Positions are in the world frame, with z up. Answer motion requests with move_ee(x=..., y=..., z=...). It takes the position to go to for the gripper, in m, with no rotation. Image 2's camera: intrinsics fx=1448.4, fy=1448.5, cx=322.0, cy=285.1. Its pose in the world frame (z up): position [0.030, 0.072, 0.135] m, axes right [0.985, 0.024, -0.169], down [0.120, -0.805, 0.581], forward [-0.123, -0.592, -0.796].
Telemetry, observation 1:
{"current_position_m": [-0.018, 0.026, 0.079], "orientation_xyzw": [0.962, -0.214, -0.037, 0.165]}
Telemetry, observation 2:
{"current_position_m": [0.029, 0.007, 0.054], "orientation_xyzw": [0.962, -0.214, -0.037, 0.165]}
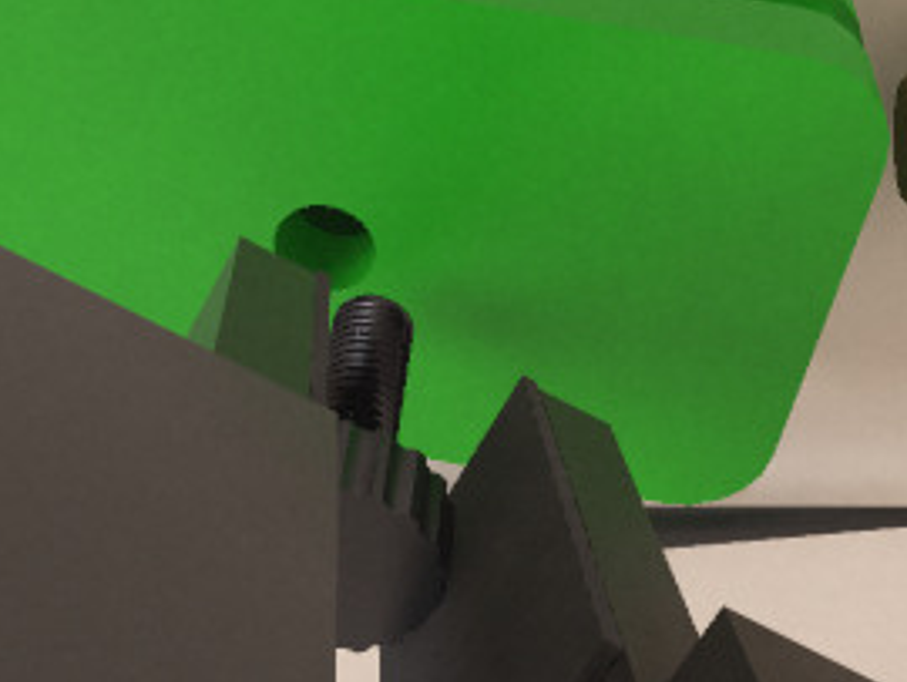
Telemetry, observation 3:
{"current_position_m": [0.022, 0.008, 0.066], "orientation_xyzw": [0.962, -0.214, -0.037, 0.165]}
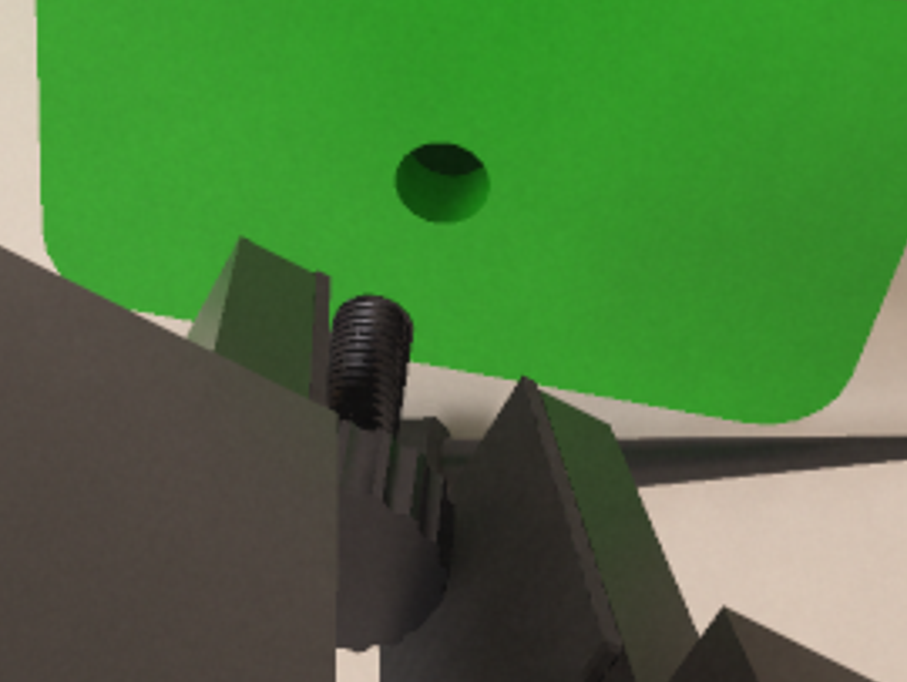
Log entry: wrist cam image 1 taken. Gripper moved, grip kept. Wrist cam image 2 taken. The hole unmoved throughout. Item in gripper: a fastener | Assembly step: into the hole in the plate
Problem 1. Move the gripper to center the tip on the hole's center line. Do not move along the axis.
move_ee(x=0.025, y=0.011, z=0.066)

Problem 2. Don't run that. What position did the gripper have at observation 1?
[-0.018, 0.026, 0.079]
